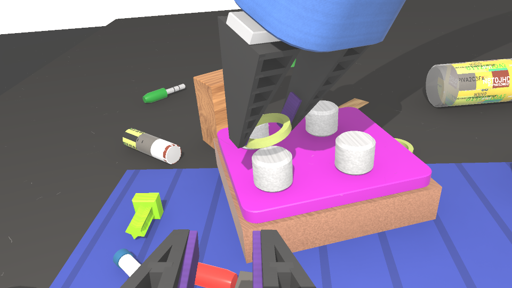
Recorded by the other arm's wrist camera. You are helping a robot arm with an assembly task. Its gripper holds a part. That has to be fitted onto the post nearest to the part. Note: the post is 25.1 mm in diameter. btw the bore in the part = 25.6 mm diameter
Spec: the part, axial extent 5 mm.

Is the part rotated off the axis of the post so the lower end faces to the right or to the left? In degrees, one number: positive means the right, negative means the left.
+11.7
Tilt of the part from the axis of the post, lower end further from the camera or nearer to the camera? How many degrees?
Further, 2.3 deg
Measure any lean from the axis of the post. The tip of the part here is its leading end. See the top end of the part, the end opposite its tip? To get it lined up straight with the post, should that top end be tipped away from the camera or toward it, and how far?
Away from the camera, 2.3 degrees.
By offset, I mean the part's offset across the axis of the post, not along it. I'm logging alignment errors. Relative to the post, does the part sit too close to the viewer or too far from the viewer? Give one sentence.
It sits too far from the viewer.
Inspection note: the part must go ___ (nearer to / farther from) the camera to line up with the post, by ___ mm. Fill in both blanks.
Nearer to, 6.3 mm
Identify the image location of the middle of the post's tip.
(271, 154)
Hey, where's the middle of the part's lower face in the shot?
(265, 133)
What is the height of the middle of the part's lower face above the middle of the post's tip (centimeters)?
1.15 cm
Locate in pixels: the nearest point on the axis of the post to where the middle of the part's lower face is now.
(270, 137)
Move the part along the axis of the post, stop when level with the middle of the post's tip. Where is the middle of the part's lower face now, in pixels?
(266, 149)
